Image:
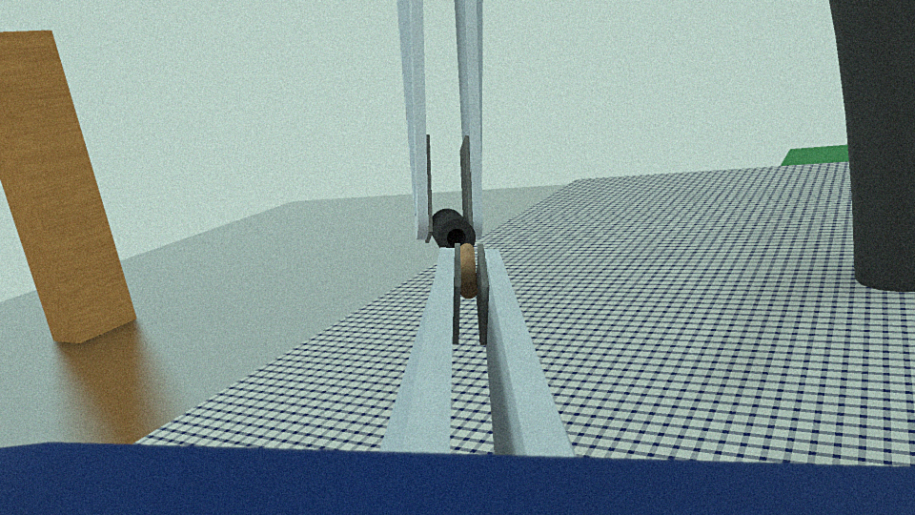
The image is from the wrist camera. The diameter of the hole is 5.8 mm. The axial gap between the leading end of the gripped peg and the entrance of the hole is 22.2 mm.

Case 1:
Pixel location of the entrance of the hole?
(456, 238)

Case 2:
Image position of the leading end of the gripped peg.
(466, 250)

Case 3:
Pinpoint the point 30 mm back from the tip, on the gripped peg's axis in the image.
(468, 282)

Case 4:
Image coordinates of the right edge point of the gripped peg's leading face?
(474, 250)

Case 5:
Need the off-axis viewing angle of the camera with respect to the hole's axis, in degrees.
13°

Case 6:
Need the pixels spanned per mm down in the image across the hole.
3.3

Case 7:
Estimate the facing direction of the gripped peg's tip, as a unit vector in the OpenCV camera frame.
[0.00, -0.25, 0.97]

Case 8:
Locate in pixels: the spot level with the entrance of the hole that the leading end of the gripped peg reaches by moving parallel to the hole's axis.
(455, 235)

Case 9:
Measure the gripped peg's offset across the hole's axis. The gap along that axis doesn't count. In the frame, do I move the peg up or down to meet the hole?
down

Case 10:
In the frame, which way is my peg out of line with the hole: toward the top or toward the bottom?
top

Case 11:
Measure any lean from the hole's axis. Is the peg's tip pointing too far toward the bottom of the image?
No

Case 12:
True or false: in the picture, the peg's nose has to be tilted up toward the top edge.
False
